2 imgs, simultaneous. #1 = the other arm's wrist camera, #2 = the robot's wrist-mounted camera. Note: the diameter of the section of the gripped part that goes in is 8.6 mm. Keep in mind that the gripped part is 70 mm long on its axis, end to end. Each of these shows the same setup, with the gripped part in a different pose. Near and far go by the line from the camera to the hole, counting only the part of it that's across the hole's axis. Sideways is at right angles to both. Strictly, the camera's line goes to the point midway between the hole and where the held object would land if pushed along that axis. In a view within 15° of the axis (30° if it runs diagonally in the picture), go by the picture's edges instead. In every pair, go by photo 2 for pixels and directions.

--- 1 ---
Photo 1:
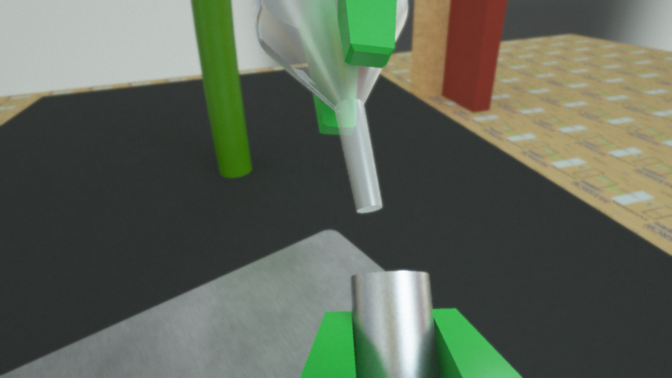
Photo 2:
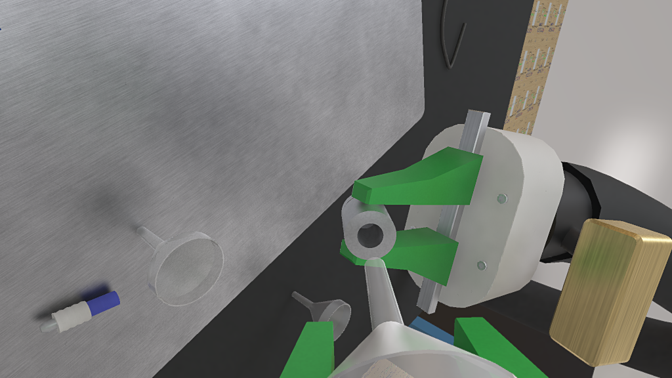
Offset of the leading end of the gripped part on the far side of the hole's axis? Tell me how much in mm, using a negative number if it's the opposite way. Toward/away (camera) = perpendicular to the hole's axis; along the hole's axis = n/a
4
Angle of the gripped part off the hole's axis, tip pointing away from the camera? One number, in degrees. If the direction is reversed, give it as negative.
-8
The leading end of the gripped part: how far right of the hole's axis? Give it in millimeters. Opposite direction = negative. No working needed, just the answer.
-2
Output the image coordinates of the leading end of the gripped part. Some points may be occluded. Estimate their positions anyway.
[374, 265]
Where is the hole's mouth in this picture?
[370, 235]

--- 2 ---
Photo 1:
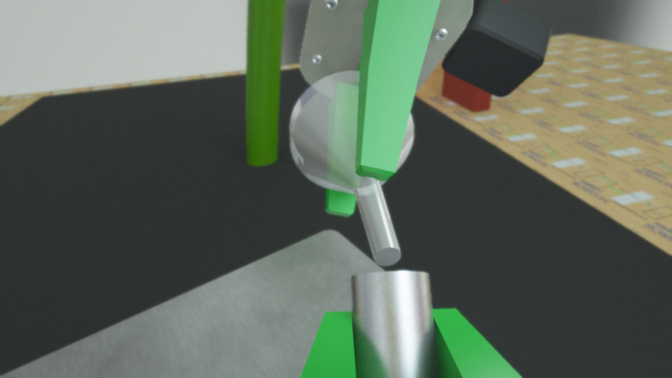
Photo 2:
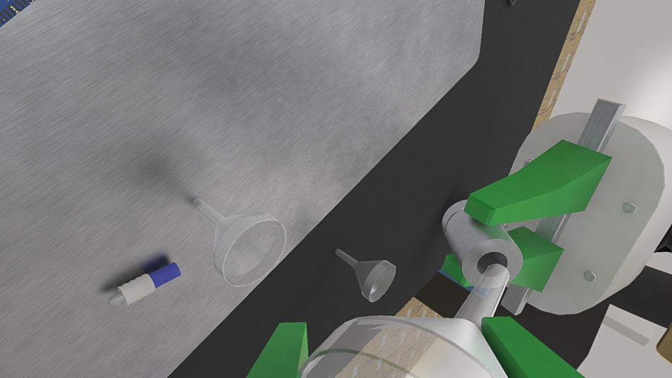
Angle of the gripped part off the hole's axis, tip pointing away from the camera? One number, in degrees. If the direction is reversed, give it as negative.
21
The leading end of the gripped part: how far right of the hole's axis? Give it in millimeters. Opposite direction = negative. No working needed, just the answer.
0
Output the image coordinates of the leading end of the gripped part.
[497, 273]
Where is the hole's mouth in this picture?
[492, 264]

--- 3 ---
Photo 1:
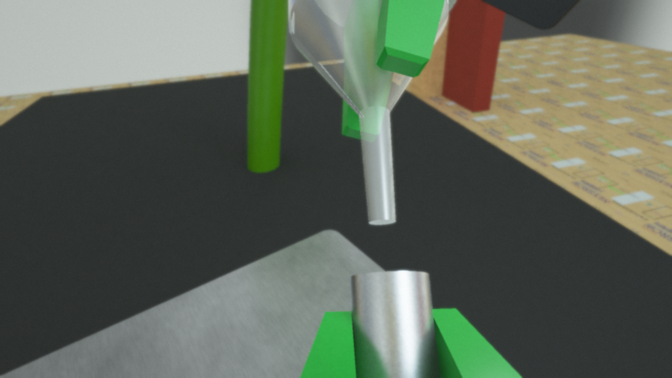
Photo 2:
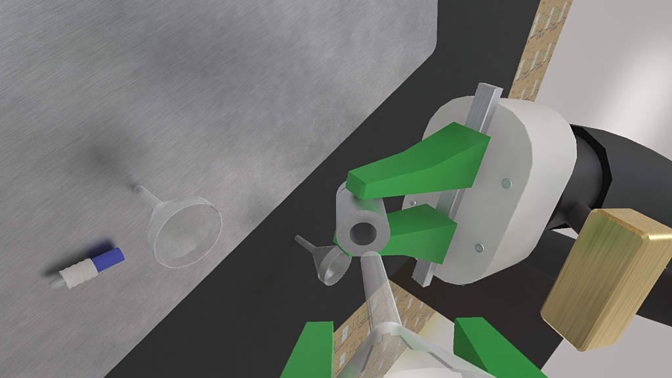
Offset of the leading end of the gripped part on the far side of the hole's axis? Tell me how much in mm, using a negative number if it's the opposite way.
2
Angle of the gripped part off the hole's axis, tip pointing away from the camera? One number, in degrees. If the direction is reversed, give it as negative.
-2
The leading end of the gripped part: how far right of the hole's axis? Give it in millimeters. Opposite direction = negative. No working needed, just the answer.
1
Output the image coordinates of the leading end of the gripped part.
[370, 259]
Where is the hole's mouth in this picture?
[363, 234]
